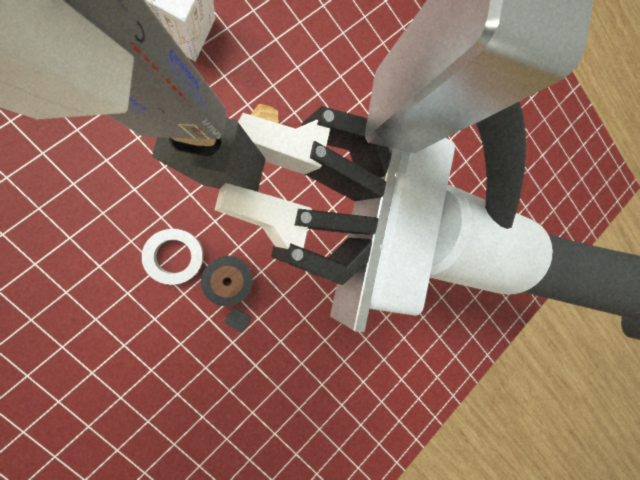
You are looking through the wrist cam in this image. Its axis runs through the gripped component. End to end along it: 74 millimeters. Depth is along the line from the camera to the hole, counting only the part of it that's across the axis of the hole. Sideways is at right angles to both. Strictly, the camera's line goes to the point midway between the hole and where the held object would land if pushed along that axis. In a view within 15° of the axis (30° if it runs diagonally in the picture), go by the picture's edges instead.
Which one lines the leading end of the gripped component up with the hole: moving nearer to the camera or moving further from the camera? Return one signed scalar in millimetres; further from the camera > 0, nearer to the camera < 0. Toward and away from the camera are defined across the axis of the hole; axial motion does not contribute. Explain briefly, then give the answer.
Tip at [204, 140], hole at [194, 139]
Gap along the axis ≈ 0.6 mm
Pushed straight in, it lands at [204, 141]
Its miss has a component of 8.9 px nearer to the camera
Scale that way ≈ 2.99 px/mm
Offset = 8.9 / 2.99 = 3.0 mm
Answer: 3.0
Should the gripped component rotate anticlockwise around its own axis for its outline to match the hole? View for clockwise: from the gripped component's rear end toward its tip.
no
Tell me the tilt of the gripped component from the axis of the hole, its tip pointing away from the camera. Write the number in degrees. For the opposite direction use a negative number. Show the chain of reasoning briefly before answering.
If it were straight, the gripped component would be seen about 33° from end-on
It's seen about 33° from end-on
Its rear end leans 33 - 33 = 0°
Answer: 0
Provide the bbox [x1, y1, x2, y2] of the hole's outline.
[170, 124, 219, 154]
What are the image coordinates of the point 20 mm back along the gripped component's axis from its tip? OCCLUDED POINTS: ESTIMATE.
[165, 106]
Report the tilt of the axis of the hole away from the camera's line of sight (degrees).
35
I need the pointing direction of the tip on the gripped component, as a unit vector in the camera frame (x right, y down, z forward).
[0.08, 0.08, 0.99]
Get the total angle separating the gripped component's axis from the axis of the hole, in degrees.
0
